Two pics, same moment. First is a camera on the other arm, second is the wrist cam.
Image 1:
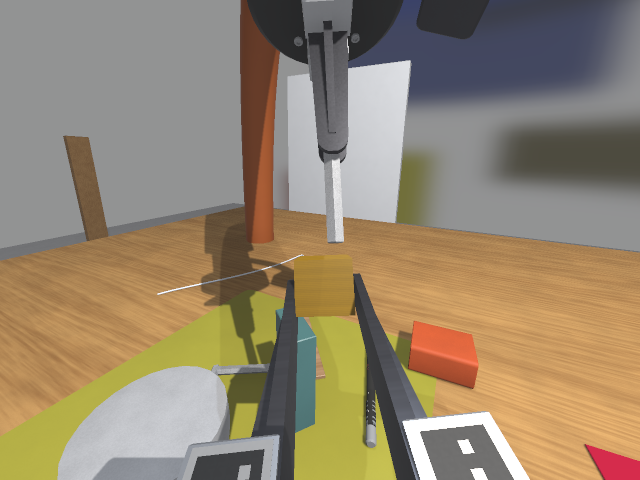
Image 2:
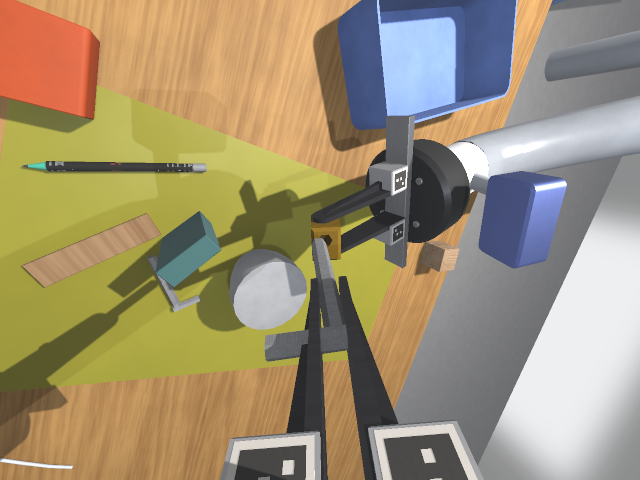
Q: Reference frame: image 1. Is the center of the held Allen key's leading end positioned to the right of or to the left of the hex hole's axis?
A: right

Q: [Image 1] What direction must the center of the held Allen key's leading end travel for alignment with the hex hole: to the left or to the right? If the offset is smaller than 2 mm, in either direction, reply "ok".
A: ok

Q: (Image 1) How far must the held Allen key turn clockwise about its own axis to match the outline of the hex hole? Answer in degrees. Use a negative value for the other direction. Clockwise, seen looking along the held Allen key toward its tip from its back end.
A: 2

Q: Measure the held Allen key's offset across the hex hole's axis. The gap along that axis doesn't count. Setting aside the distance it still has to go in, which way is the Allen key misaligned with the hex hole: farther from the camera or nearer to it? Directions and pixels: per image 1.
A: Farther

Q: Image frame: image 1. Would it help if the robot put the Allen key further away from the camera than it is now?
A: No

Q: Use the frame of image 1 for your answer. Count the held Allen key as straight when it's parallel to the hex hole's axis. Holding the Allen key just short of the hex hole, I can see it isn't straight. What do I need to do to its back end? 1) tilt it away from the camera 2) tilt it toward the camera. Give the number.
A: 1

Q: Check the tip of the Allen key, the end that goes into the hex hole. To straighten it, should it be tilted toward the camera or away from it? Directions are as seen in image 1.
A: Toward the camera

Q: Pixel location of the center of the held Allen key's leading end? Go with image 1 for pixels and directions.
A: (335, 243)

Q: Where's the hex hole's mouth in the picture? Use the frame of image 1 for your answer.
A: (332, 256)

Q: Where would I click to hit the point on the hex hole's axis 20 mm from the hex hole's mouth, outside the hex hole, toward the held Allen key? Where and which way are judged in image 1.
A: (330, 208)

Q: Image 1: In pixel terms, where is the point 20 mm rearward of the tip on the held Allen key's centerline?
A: (333, 196)

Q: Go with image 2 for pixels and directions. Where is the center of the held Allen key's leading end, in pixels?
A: (318, 243)

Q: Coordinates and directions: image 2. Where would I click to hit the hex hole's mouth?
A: (325, 240)

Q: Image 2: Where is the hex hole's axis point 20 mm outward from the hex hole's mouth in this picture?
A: (327, 259)

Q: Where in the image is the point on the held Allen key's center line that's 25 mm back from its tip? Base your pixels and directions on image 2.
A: (323, 269)

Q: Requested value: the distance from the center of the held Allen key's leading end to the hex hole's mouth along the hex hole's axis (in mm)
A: 5.9

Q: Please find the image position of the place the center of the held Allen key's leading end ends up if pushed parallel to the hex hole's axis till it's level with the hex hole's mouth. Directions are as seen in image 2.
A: (318, 238)

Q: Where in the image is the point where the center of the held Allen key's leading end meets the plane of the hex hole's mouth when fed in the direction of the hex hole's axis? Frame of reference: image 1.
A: (336, 257)

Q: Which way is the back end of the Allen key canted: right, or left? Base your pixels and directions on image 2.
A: It's canted right.

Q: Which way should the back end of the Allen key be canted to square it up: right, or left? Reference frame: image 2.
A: It should be canted left.
